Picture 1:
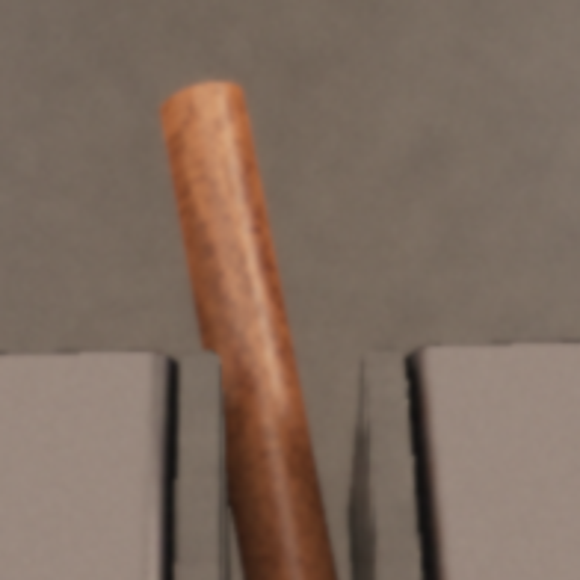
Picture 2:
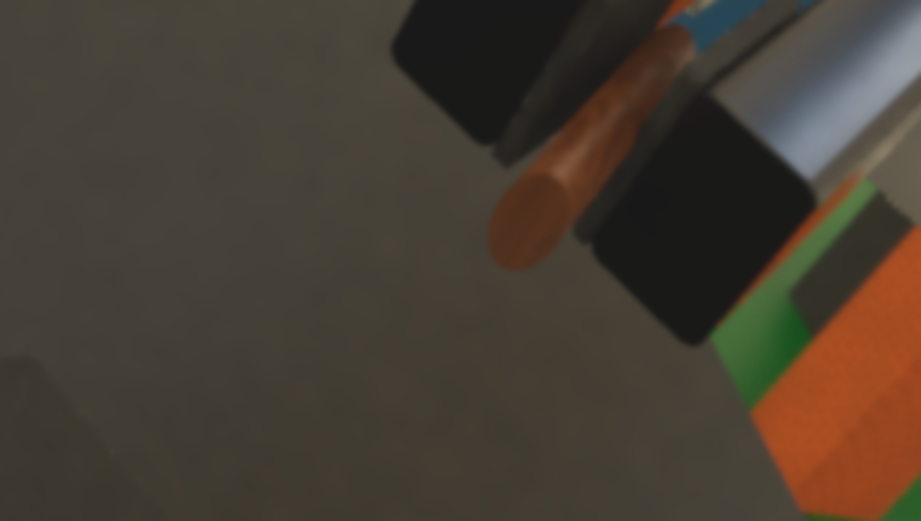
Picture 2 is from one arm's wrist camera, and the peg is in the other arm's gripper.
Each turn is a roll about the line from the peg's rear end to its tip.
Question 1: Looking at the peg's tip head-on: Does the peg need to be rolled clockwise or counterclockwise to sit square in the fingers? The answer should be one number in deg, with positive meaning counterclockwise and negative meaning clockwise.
-7
